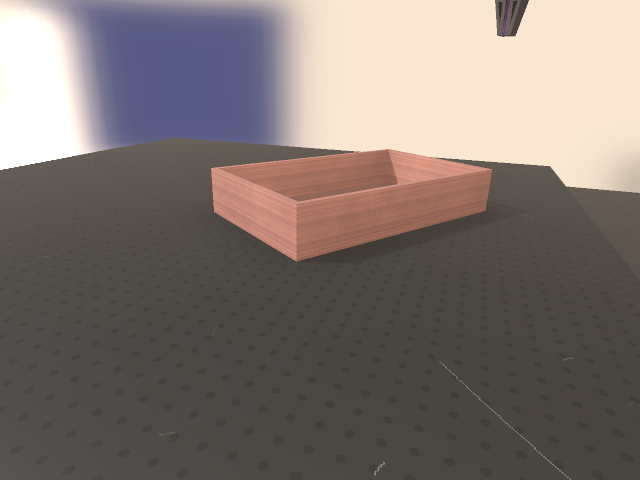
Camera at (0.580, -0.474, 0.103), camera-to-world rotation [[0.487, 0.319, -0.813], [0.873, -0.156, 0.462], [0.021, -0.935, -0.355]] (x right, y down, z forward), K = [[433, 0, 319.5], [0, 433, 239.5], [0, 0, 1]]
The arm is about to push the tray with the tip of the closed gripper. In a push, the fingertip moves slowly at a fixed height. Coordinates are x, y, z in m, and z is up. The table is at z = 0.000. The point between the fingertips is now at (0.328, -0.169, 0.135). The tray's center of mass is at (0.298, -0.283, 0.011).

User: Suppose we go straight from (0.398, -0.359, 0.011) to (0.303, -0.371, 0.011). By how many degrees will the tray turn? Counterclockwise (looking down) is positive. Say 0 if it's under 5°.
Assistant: -28
